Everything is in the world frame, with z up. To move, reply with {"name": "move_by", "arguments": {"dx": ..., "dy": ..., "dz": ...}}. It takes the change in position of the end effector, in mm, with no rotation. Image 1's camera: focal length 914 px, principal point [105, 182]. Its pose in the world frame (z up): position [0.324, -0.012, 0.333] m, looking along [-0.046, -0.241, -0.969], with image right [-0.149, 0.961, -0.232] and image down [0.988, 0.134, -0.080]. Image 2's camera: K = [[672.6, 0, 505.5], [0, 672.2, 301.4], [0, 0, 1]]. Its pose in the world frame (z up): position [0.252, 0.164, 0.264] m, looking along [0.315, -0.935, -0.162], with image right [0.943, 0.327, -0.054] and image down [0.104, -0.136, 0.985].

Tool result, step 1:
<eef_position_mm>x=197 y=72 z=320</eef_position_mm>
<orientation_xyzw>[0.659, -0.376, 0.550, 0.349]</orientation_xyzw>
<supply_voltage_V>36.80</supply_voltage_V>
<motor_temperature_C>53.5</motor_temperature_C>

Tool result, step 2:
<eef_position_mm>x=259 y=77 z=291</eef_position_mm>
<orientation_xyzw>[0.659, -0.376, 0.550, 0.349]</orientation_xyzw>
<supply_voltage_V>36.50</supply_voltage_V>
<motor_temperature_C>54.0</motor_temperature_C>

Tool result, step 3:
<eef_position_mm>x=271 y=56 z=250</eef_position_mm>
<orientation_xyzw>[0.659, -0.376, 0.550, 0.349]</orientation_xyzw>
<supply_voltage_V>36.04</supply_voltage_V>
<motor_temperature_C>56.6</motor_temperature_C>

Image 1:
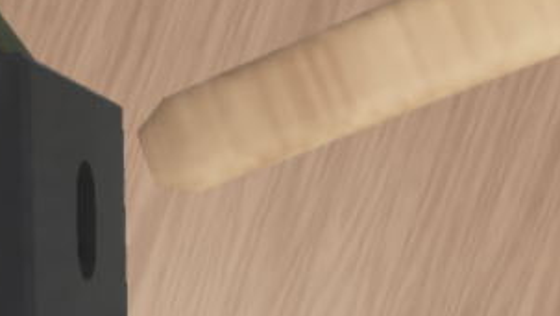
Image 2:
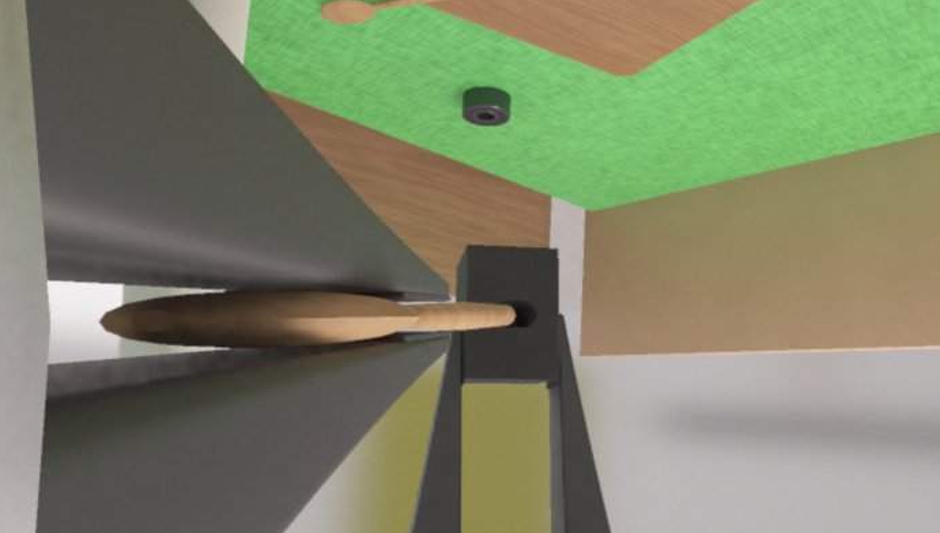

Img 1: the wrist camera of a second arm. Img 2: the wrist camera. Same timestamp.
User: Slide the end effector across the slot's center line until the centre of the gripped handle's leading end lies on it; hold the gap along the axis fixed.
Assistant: {"name": "move_by", "arguments": {"dx": 7, "dy": 1, "dz": -2}}
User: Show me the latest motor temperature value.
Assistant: 56.6 C
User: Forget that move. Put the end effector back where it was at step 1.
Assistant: {"name": "move_by", "arguments": {"dx": -74, "dy": 16, "dz": 70}}
